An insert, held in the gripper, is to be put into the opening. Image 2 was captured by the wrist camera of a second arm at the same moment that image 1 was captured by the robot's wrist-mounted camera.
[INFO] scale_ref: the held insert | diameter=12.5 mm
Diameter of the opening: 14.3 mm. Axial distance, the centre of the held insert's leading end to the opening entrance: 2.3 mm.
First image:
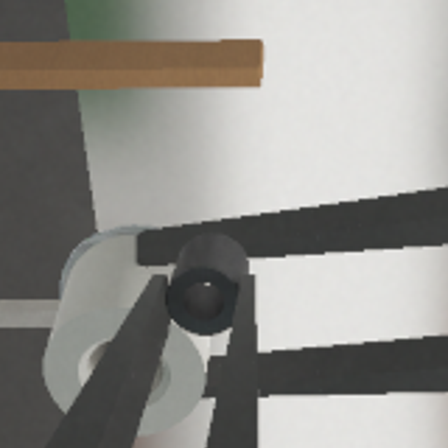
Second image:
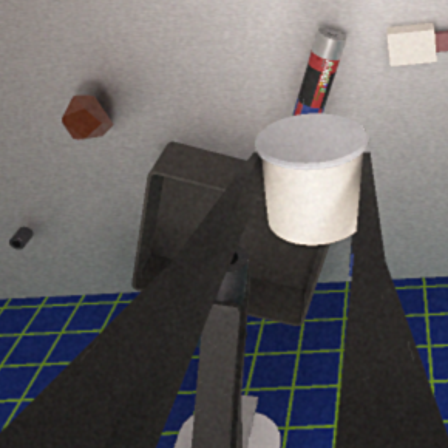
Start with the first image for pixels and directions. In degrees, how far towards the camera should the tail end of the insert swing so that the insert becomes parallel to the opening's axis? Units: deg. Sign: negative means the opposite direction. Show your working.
If it were straight, the insert would be seen about 32° from end-on
It's seen about 22° from end-on
Its tail end leans 32 - 22 = 10° nearer to the camera, so its leading end points further from the camera
=> -10
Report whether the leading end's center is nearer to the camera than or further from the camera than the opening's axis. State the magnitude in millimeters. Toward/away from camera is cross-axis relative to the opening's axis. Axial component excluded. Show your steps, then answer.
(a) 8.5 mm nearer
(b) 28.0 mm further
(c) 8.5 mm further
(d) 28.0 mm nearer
The first image: leading end at [213, 267], opening at [124, 374]
The second image: leading end at [226, 257], opening at [317, 215]
Let g be the gap along the axis, d the offset away from the first image's camera, and s the offset to the right in the first image
s ≈ 12.5 mm
In the first image it looks -20.9 mm out along the axis: 0.62 g + 0.78 d - 0.04 s = -20.9
In the second image it looks 10.1 mm out along the axis: 0.83 g - 0.04 d + 0.56 s = 10.1
Solving: g = 2.4 mm, d = -28.0 mm
=> d
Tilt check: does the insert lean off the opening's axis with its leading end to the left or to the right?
right
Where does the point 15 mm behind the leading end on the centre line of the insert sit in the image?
[204, 301]
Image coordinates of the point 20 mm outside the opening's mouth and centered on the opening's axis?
[109, 445]
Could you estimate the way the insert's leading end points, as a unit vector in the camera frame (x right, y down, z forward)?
[0.02, -0.35, 0.94]
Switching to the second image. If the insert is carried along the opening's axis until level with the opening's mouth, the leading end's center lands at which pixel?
[225, 250]
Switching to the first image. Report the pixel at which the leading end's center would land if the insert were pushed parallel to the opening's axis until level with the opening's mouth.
[214, 260]
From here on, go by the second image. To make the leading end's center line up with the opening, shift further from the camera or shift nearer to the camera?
further
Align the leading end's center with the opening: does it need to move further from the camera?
yes
